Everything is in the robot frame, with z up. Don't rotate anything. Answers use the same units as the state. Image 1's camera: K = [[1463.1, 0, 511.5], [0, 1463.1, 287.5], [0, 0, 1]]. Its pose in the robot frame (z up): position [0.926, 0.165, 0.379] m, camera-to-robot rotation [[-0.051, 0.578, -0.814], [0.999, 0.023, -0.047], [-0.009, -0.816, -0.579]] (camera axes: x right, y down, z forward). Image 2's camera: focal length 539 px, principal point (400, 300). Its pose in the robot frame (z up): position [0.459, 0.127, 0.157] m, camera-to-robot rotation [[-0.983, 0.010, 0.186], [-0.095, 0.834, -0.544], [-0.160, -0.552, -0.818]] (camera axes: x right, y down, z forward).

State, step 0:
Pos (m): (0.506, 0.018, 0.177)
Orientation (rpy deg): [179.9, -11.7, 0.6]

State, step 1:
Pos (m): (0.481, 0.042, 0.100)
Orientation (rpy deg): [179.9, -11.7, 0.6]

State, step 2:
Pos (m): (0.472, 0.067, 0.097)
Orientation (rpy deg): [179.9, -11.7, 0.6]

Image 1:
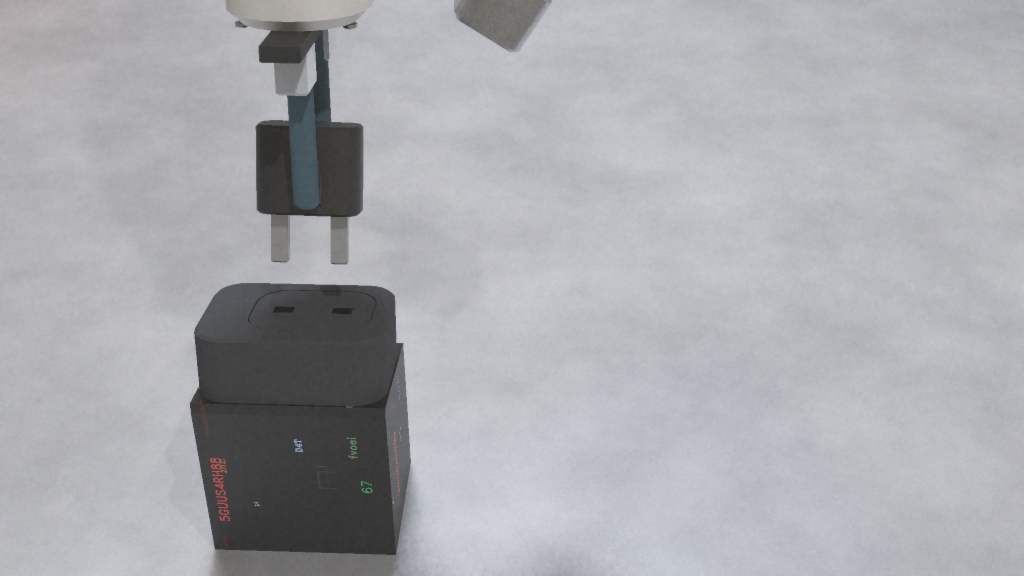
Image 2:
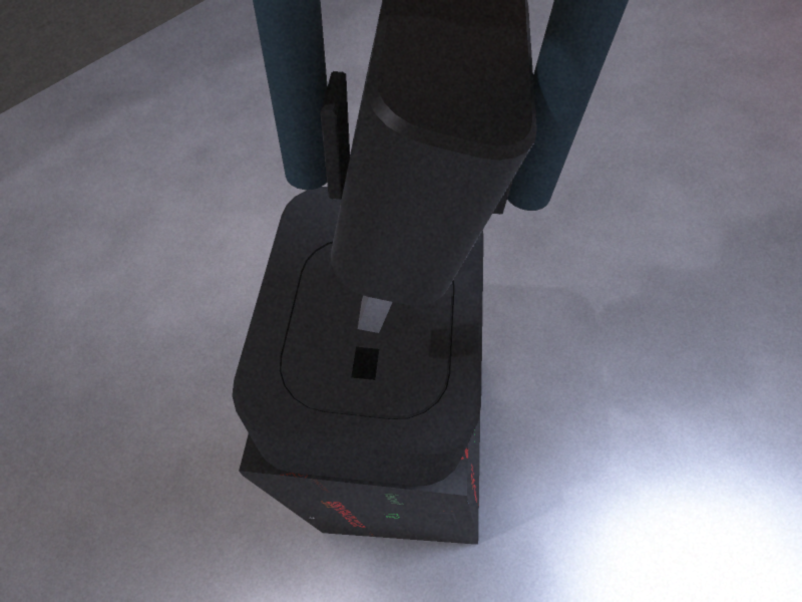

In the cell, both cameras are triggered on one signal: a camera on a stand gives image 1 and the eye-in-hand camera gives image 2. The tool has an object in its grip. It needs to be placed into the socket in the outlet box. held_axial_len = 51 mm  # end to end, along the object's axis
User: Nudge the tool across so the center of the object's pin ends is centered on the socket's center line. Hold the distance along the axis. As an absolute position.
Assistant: (0.473, 0.067, 0.097)

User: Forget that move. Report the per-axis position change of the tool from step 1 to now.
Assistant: (-0.009, 0.025, -0.003)
